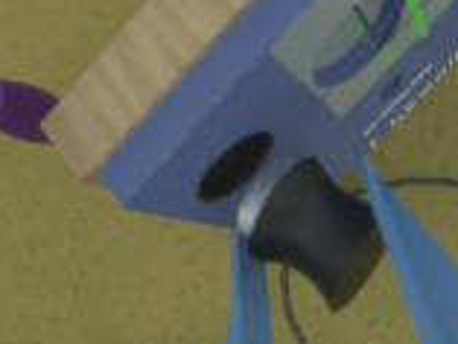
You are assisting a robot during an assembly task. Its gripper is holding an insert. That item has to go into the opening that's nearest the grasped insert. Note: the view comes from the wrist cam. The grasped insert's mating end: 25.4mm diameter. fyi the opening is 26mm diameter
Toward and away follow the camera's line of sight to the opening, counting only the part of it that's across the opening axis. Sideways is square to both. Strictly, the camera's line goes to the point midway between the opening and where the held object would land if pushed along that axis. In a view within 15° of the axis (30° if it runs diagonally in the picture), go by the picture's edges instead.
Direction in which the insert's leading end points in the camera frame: [-0.76, -0.46, 0.46]
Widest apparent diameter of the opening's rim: 91 px
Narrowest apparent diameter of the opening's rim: 35 px
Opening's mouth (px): (236, 167)

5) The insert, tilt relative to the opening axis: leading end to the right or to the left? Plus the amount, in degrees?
15 degrees left

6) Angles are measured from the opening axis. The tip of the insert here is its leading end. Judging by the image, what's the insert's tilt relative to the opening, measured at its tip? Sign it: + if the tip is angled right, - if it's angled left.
-15°

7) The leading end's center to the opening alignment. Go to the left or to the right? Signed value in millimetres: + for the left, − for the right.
+1
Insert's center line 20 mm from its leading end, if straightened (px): (310, 247)
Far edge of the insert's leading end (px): (275, 207)

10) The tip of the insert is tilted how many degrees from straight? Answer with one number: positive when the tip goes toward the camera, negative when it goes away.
-4°

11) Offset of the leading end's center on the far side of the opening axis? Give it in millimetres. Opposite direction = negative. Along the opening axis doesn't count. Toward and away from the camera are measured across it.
+3

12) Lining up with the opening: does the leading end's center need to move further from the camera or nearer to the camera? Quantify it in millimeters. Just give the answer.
3 mm nearer
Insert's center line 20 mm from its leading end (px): (322, 231)
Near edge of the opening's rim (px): (223, 153)
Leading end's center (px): (264, 196)
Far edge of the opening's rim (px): (247, 180)
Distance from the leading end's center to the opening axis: 3 mm
